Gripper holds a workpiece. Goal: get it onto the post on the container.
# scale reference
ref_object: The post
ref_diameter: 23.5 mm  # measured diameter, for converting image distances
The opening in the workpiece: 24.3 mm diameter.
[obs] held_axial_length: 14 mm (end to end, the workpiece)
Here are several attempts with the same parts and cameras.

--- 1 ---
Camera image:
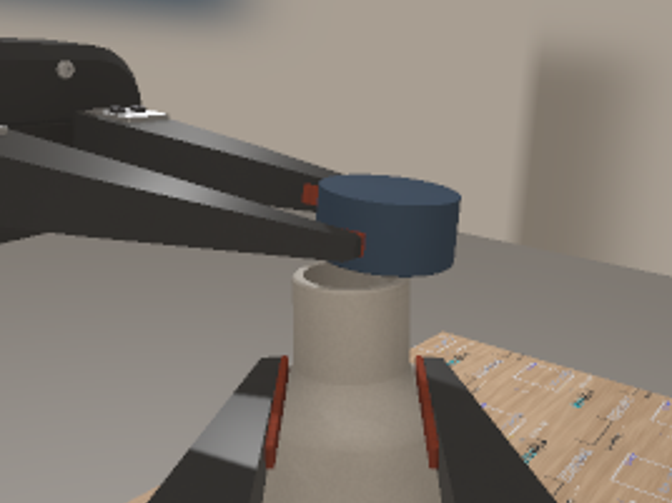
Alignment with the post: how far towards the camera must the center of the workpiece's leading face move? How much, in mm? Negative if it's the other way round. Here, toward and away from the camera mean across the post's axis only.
2.2
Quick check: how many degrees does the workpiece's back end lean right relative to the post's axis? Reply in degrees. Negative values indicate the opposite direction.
5
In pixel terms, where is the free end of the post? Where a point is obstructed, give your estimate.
(351, 273)
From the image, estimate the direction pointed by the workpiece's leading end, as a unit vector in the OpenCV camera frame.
[-0.09, 0.98, 0.15]

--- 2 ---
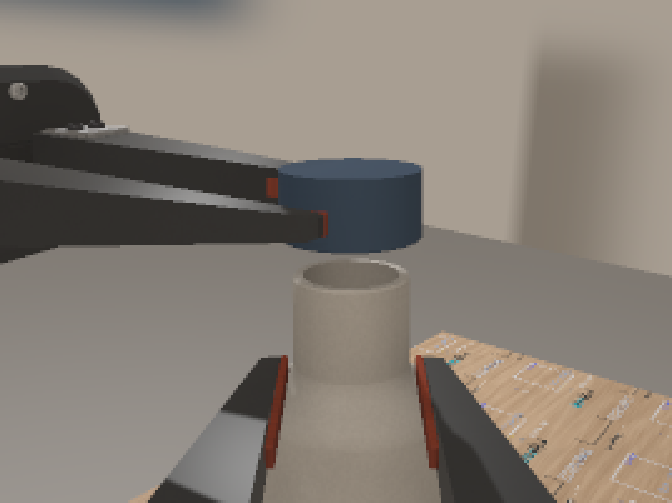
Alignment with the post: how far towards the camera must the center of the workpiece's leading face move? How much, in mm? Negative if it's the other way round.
0.0
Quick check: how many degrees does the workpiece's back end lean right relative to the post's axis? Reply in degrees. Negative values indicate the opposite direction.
0
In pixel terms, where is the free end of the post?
(351, 273)
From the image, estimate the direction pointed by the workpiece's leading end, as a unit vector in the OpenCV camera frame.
[0.01, 0.99, 0.13]

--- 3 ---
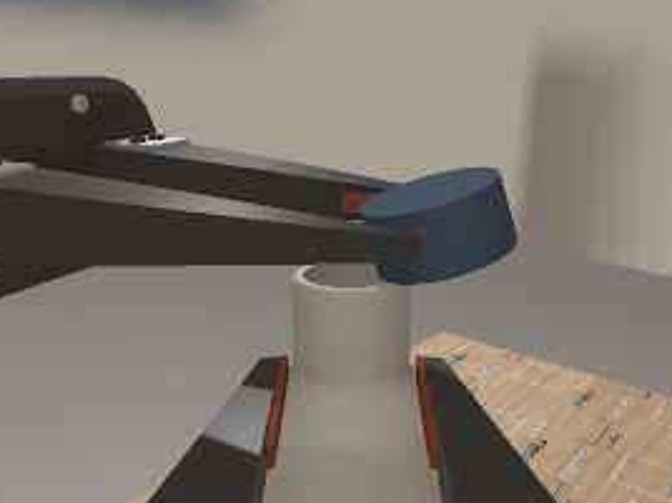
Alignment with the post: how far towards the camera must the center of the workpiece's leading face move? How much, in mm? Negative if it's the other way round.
-0.3
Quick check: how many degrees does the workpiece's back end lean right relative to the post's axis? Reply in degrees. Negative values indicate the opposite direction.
-16
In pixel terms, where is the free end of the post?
(351, 273)
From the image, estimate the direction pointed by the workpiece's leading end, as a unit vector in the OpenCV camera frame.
[0.28, 0.95, 0.14]

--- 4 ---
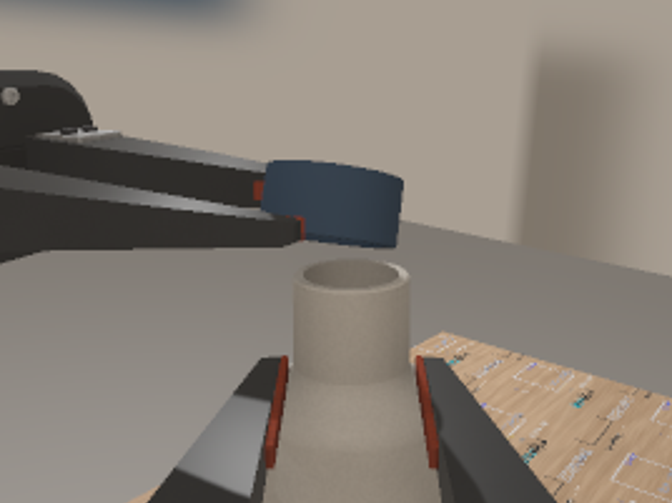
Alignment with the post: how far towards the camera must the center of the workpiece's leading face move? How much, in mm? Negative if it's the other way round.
2.4
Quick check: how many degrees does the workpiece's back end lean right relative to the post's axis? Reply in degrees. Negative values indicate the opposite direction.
8
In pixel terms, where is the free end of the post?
(351, 273)
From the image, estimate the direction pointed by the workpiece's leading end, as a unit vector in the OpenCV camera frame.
[-0.13, 0.98, -0.17]

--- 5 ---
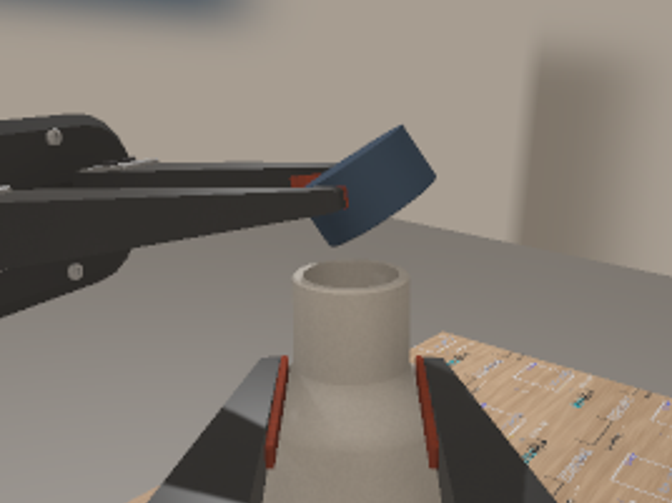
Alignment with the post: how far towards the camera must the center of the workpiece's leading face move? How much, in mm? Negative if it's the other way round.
17.6
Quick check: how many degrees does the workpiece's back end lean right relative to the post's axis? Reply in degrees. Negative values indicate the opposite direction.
-33
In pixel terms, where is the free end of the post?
(351, 273)
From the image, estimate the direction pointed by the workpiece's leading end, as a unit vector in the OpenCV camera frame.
[0.55, 0.83, 0.04]

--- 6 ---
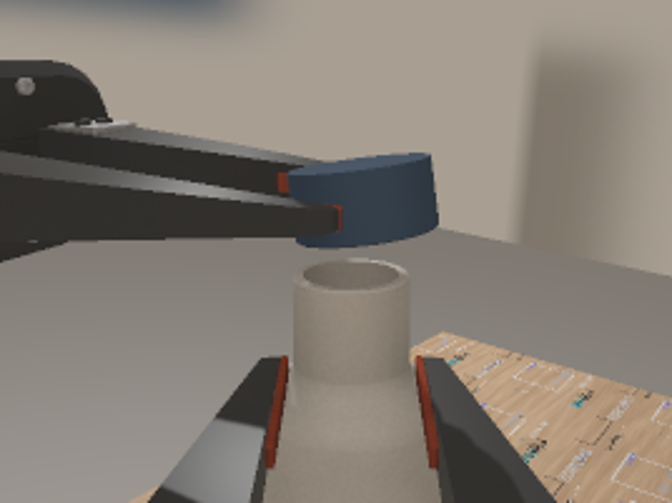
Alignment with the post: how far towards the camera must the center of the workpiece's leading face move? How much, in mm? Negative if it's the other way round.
-1.6
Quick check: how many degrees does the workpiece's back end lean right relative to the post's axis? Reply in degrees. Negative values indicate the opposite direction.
-7
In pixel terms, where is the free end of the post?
(351, 273)
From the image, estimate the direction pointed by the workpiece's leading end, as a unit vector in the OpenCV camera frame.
[0.13, 0.99, 0.07]
